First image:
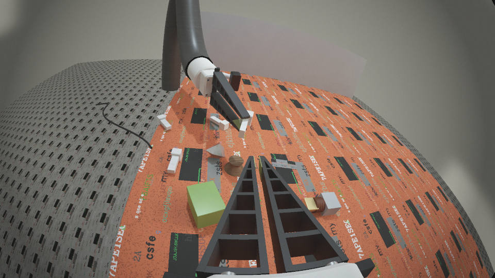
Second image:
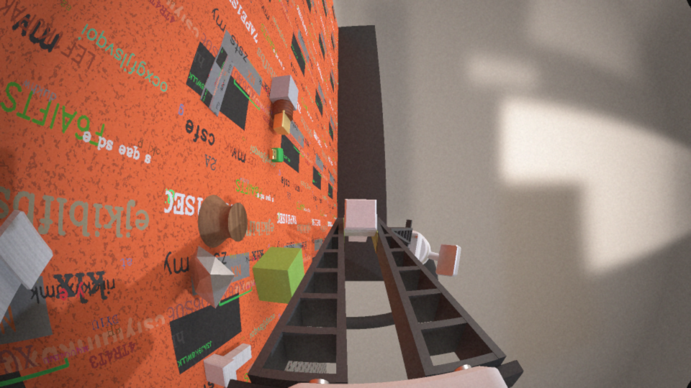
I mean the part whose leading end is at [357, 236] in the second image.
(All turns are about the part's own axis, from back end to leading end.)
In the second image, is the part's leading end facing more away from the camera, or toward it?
away
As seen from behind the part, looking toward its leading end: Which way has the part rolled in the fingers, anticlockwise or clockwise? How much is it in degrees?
clockwise, 2 deg
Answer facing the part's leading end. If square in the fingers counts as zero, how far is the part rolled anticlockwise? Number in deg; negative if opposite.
2
